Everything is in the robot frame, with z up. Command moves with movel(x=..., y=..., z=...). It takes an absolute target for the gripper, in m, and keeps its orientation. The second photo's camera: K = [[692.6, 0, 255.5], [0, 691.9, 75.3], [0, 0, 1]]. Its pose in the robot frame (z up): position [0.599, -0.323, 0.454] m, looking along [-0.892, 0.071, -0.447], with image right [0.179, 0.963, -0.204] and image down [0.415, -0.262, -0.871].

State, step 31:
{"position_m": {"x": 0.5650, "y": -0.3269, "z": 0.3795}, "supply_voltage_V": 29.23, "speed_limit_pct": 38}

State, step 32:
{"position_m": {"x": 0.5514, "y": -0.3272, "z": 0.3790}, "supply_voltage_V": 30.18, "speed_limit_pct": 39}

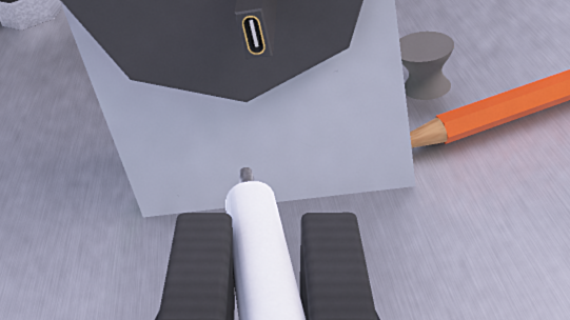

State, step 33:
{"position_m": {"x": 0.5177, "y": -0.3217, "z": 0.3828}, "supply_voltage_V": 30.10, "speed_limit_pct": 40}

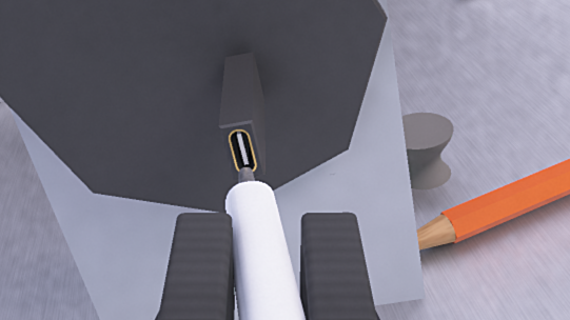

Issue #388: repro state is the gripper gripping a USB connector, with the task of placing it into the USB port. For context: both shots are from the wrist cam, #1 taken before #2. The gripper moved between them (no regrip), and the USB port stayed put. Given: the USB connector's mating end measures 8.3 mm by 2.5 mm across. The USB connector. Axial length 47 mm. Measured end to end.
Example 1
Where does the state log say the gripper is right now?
{"x": 0.5177, "y": -0.3217, "z": 0.3828}
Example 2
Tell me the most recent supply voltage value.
30.10 V
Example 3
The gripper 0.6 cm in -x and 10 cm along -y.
movel(x=0.5117, y=-0.4217, z=0.3828)
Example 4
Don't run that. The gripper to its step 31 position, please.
movel(x=0.5650, y=-0.3269, z=0.3795)
